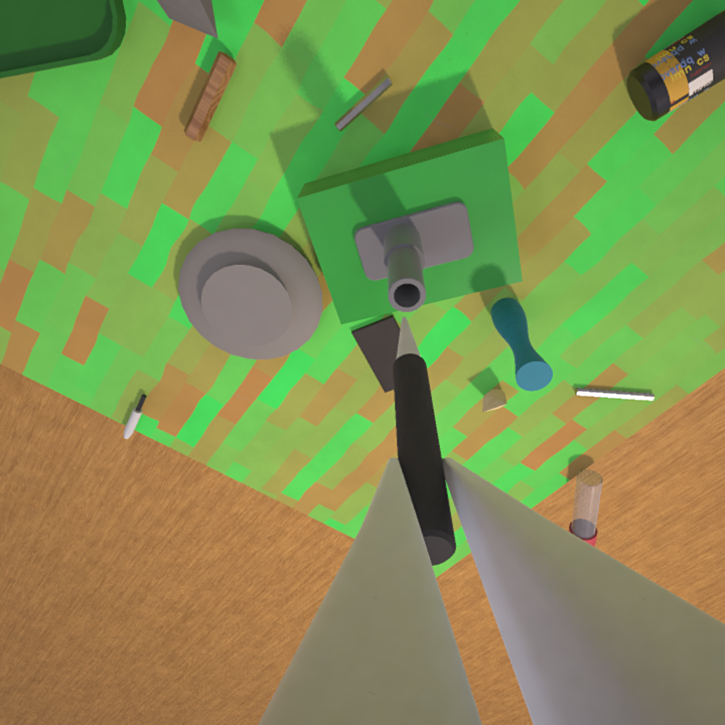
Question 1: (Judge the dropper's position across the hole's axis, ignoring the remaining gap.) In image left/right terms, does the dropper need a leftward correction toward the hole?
No
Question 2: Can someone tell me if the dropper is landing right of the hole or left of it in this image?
It's landing left of it.
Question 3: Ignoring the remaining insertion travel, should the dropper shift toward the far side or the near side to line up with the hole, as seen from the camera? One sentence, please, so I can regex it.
It should shift toward the far side.
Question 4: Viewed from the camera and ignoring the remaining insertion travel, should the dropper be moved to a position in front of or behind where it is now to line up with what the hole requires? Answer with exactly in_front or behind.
behind
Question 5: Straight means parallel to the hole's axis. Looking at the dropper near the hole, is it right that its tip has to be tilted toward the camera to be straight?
Yes
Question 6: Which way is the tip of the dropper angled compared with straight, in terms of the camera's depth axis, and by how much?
Away from the camera, 2°
